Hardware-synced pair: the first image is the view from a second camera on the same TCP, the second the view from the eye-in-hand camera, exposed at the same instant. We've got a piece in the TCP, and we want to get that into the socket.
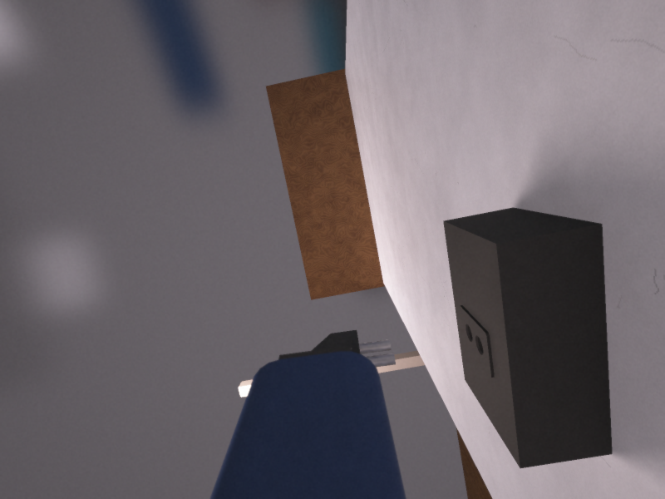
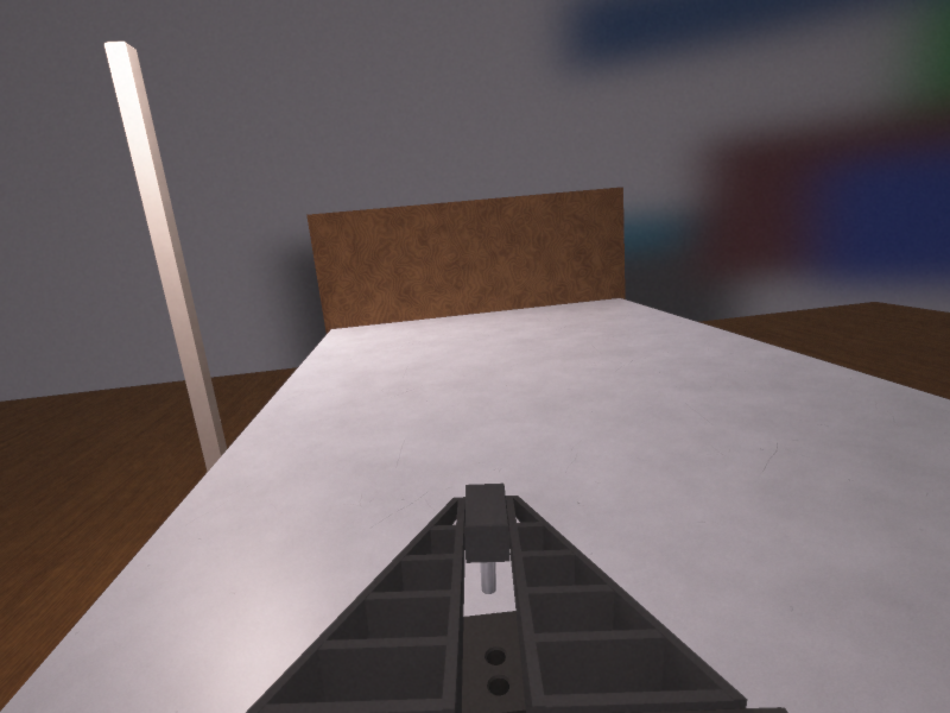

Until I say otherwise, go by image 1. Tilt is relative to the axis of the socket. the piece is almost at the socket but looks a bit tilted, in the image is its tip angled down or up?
its tip is angled down.
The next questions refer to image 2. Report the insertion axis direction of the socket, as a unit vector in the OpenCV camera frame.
[0.09, 0.96, 0.25]
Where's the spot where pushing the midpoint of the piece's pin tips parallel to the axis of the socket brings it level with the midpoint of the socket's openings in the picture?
[497, 666]
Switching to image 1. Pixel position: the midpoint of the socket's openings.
[473, 338]
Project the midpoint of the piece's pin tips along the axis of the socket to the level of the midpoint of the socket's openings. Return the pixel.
[472, 337]
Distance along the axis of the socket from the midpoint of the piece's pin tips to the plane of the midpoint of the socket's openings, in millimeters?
36 mm
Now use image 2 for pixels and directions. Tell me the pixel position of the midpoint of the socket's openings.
[497, 670]
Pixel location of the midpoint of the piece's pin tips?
[488, 576]
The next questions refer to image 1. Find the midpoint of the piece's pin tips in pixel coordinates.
[392, 351]
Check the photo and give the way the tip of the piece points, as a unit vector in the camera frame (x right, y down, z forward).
[0.99, -0.14, -0.04]
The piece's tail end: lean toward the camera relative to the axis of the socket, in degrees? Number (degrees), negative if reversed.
2
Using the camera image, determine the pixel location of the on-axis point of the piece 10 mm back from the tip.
[370, 354]
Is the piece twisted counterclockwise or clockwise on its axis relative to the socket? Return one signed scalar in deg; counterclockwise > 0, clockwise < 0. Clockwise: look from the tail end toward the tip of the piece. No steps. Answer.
-3
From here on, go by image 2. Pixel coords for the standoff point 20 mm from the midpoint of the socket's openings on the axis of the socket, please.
[492, 620]
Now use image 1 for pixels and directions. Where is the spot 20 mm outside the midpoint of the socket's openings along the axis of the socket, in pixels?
[428, 346]
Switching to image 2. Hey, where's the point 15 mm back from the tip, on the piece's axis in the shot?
[486, 536]
